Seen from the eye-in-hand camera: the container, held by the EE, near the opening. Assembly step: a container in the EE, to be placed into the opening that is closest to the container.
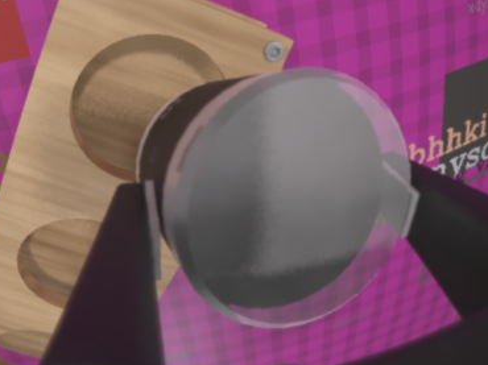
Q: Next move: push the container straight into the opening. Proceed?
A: Not yet. Swing the container's tail end 10.8° left and 18.6° farther from the camera, pivoting on its leading end. Shift the container 15 mm left and 16 mm closer to the camera. Then slide it straight in.
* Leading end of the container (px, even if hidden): (219, 165)
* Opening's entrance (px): (151, 114)
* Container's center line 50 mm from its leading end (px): (296, 200)
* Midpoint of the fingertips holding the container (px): (267, 190)
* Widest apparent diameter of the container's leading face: 154 px
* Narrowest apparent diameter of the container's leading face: 143 px
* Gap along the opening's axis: 16 mm
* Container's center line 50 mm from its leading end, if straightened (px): (268, 279)
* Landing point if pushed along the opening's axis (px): (209, 141)
